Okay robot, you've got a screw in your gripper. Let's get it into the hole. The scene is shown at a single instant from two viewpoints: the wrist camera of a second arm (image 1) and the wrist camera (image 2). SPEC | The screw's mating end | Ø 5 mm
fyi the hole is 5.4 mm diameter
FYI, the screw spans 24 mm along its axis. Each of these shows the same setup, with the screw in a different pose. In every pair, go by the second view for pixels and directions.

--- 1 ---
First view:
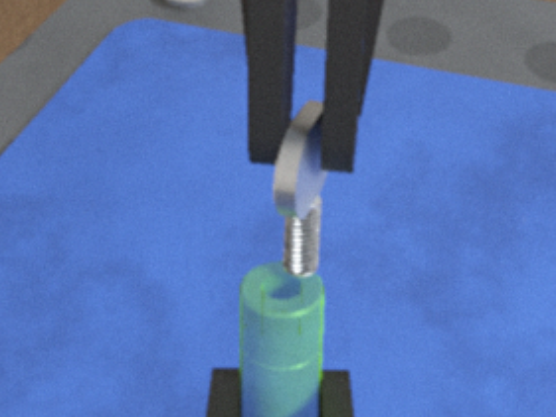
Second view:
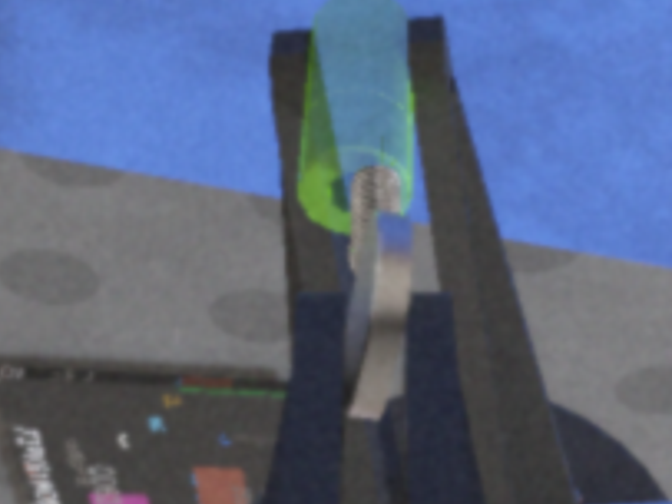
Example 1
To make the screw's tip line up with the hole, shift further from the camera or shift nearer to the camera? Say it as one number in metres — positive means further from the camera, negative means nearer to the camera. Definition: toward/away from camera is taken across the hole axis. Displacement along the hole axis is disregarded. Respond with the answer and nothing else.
+0.003

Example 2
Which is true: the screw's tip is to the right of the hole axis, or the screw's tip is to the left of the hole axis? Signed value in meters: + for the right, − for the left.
+0.002

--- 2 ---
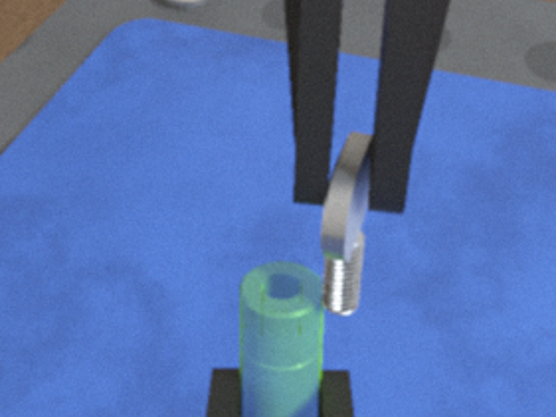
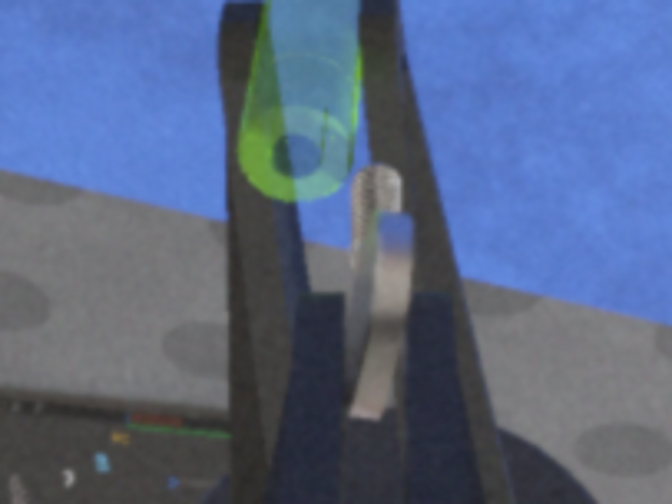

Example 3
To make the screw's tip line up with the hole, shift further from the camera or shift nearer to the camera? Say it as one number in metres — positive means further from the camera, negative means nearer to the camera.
-0.002

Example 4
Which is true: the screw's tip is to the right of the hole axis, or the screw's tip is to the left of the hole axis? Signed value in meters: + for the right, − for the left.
+0.008

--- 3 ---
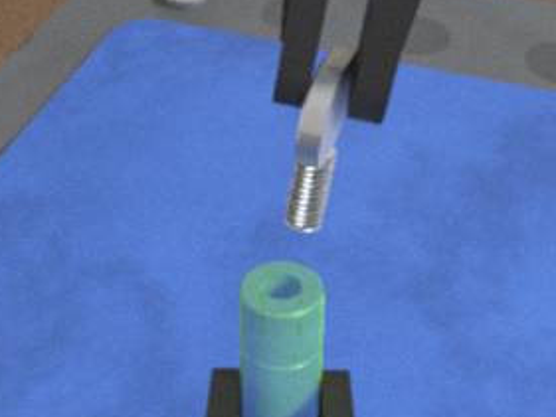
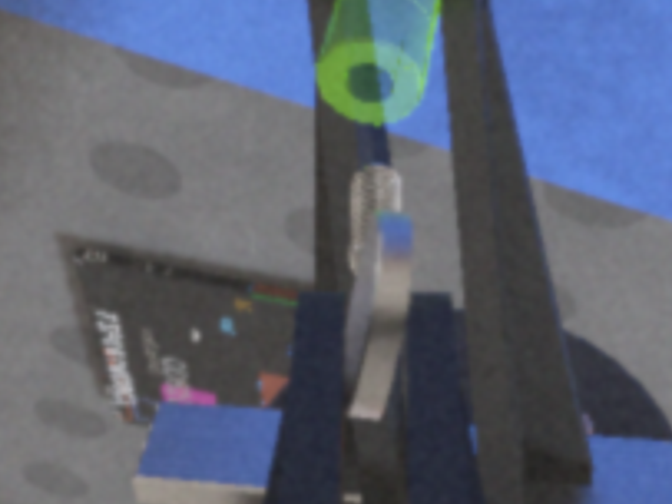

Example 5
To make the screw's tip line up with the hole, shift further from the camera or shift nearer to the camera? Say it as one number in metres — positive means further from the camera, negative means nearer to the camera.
-0.001

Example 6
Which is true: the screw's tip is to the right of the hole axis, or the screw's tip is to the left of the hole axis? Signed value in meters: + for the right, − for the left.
+0.003

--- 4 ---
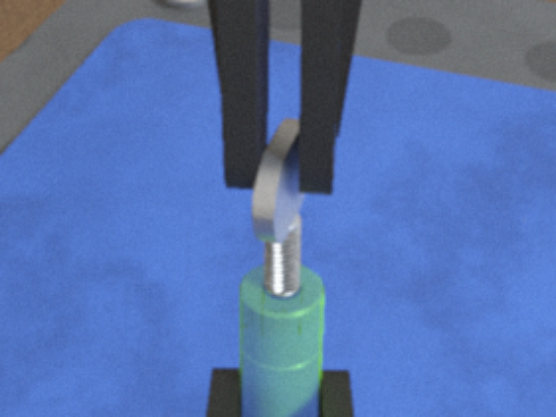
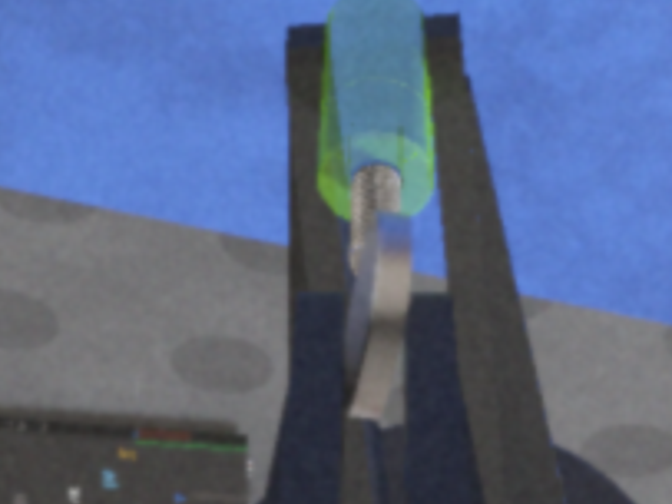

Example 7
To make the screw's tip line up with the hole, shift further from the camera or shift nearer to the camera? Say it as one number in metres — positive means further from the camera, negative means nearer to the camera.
0.000

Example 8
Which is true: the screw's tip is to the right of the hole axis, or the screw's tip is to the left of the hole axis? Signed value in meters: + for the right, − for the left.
0.000
